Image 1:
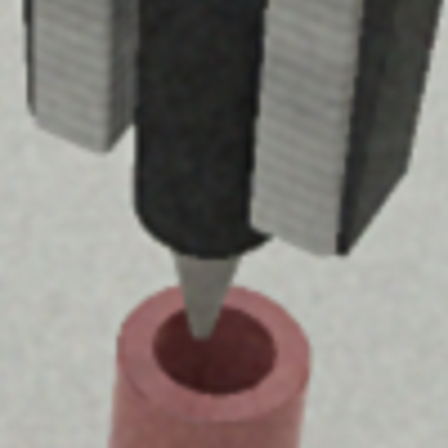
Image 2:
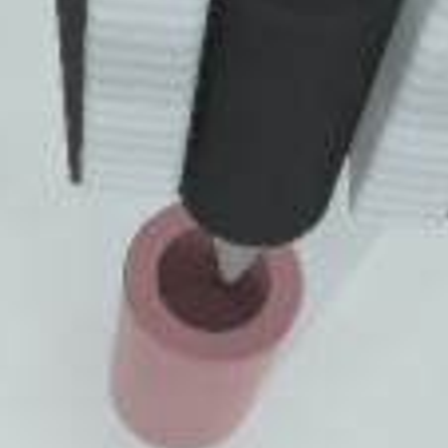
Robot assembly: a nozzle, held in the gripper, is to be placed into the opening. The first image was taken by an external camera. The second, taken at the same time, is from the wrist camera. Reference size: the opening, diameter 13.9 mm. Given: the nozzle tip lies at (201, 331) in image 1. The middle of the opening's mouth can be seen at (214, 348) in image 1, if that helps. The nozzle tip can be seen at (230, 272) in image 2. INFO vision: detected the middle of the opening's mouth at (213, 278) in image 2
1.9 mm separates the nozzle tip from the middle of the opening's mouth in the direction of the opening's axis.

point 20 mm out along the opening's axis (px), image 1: (229, 216)
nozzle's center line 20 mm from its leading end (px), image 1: (209, 210)
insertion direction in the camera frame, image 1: [-0.07, 0.81, 0.58]
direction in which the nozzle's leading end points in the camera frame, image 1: [-0.03, 0.76, 0.65]
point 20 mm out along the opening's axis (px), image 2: (235, 209)
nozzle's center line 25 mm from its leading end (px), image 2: (258, 161)
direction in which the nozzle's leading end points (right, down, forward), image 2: [-0.05, 0.46, 0.89]
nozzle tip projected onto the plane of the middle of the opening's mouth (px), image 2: (228, 278)
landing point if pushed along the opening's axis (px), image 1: (200, 343)

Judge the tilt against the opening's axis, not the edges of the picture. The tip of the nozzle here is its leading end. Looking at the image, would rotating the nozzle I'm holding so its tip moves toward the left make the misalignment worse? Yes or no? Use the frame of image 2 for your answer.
No

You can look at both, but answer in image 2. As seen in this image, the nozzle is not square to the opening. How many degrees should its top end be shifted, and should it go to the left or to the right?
2 degrees, to the right

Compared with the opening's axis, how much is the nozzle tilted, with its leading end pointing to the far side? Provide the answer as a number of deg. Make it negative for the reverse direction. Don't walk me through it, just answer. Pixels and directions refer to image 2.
-5

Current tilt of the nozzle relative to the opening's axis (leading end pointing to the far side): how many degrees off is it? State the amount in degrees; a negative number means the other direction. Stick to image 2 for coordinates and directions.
-5

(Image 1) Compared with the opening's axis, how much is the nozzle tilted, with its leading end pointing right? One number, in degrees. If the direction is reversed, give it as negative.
+1

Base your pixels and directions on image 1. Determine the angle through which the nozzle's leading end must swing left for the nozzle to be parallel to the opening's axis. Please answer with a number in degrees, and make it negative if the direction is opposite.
+1

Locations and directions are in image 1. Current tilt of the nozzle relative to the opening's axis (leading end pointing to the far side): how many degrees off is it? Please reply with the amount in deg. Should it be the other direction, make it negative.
+5

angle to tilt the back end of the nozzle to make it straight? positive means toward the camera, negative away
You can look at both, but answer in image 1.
-5°
